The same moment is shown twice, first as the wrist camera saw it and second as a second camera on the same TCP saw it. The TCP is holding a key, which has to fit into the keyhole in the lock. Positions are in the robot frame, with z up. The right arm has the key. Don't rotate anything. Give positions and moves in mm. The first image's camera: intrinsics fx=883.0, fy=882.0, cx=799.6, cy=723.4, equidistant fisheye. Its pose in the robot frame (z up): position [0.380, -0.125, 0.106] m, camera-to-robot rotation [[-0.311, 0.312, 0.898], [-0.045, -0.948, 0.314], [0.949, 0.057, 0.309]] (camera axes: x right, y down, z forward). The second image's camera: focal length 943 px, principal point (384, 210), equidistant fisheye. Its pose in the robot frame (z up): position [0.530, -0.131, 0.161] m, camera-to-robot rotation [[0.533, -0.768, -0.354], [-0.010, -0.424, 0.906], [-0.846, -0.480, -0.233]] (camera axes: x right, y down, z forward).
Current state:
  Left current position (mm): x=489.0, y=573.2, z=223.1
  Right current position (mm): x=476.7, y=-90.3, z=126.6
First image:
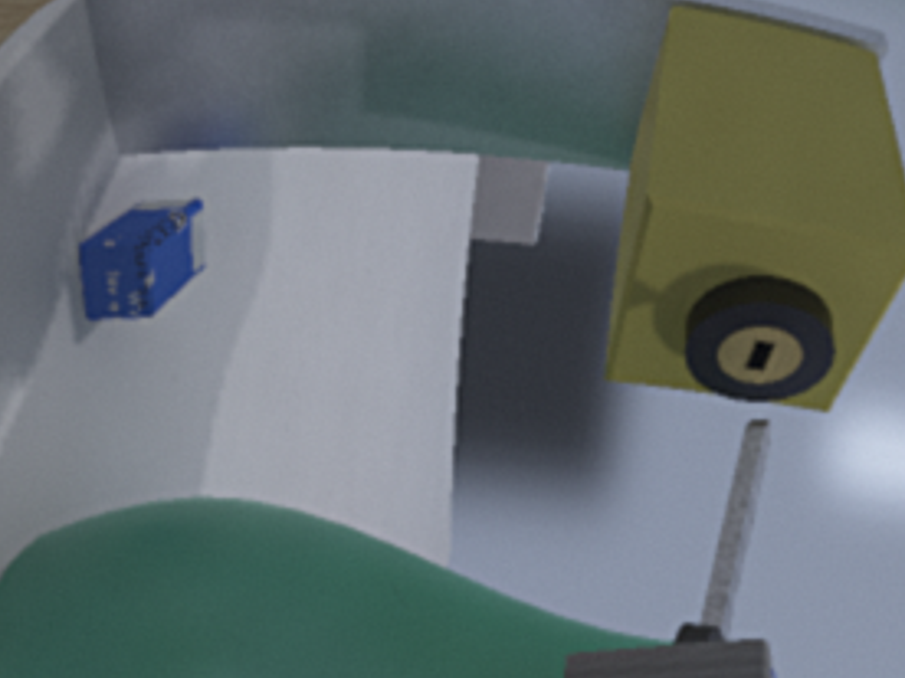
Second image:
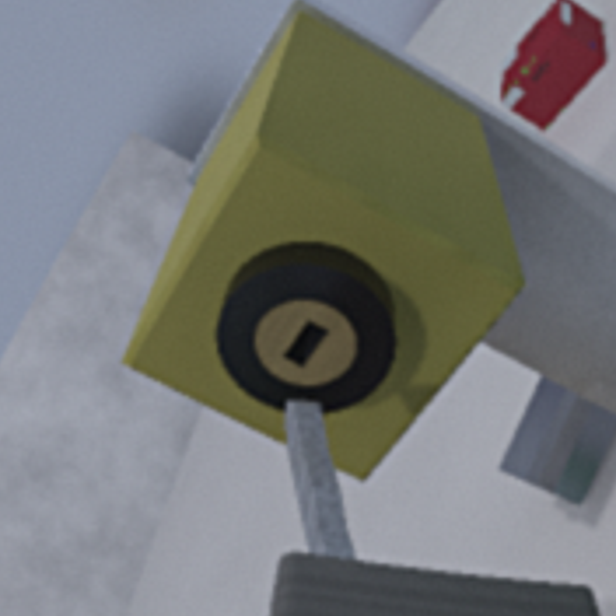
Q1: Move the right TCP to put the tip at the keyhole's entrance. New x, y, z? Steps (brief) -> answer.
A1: Now at x=476.7, y=-90.3, z=126.6
Move by x=0.0, y=12.8, z=0.1
x: 476.7 + 0.0 = 476.7
y: -90.3 + 12.8 = -77.5
z: 126.6 + 0.1 = 126.7
Answer: x=476.7, y=-77.5, z=126.7
